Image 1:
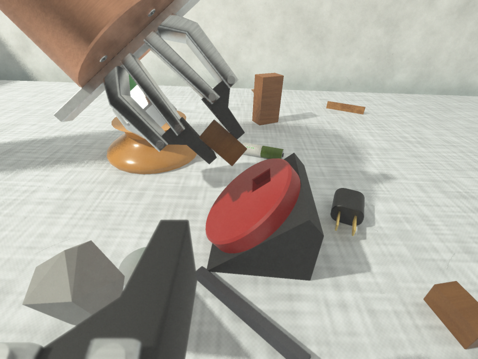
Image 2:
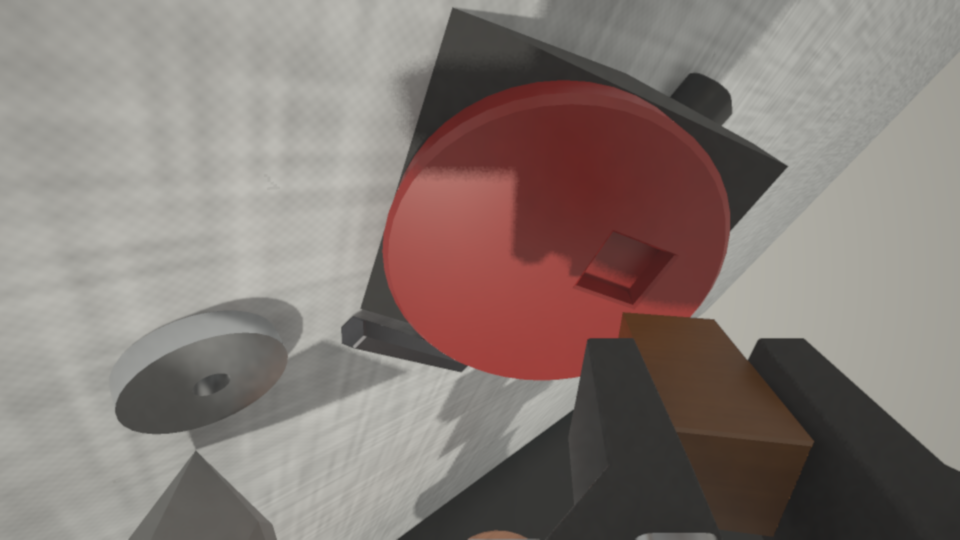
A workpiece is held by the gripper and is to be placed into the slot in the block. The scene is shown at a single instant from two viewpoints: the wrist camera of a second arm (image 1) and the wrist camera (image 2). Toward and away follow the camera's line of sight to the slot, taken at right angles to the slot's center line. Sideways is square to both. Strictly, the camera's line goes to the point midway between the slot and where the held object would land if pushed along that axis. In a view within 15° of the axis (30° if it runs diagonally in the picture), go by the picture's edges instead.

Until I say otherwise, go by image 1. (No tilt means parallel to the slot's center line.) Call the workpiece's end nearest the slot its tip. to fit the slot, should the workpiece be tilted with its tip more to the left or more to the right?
left
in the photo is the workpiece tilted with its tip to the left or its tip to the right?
right
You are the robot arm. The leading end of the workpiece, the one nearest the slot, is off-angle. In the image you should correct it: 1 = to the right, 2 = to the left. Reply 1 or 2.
2
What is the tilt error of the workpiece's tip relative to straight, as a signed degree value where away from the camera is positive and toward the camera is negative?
-14°
